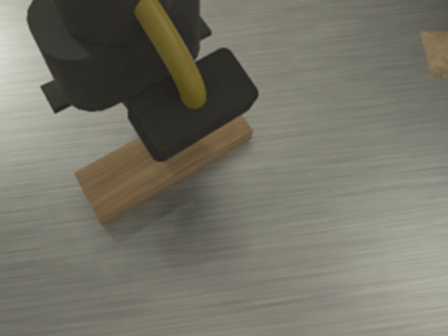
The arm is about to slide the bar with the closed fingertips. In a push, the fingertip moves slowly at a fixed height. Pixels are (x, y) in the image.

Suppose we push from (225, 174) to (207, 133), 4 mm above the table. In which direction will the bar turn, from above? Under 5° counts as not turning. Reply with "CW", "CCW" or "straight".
CCW

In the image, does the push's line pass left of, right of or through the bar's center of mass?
Right of it

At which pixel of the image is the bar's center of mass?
(166, 155)
